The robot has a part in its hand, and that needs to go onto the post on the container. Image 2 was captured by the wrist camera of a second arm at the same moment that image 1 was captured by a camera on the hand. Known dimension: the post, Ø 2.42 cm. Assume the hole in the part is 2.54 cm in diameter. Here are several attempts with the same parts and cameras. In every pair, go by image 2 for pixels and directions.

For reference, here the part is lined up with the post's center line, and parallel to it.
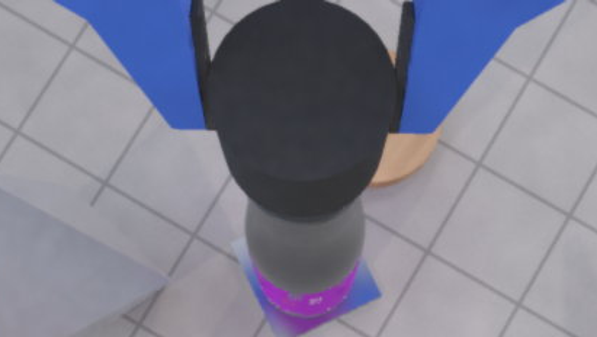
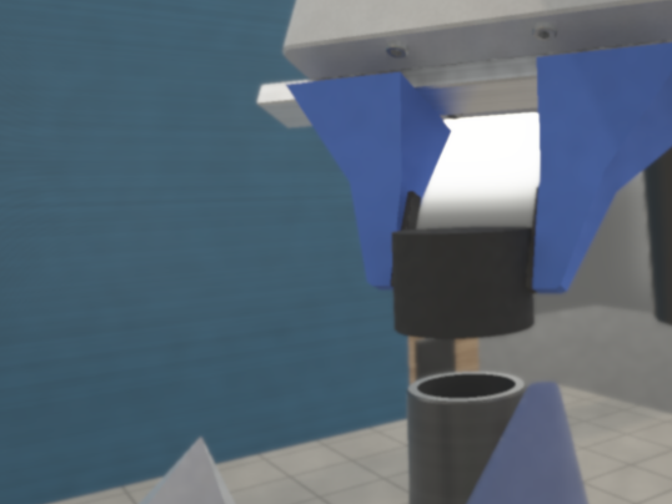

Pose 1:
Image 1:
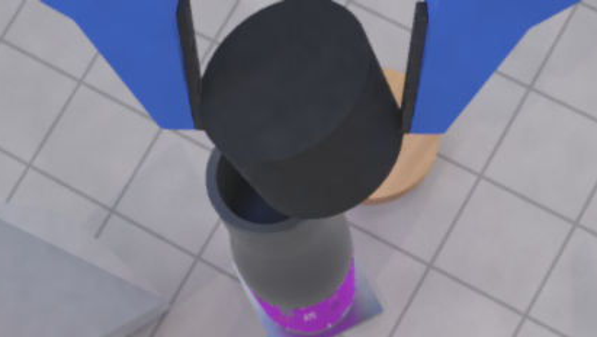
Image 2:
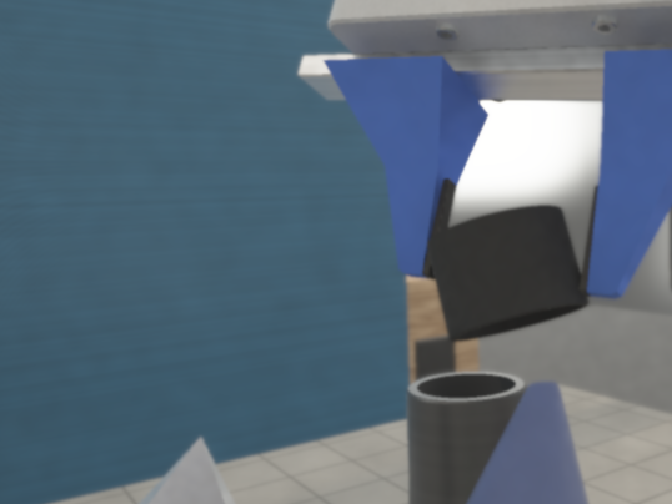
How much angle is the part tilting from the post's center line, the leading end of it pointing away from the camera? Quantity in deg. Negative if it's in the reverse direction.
-15

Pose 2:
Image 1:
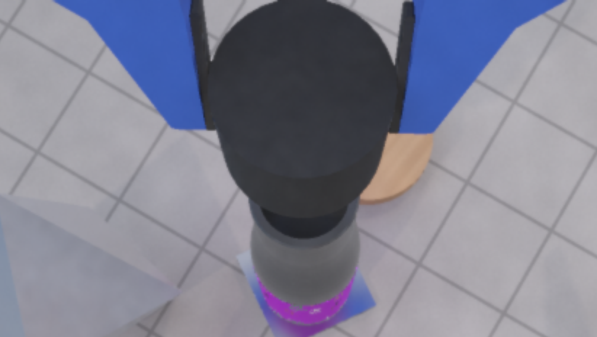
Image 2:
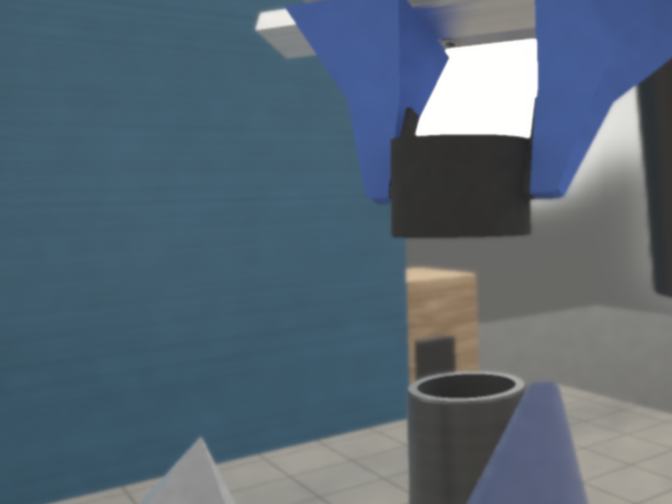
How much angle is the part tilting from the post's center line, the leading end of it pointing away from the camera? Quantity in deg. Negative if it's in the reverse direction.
-1
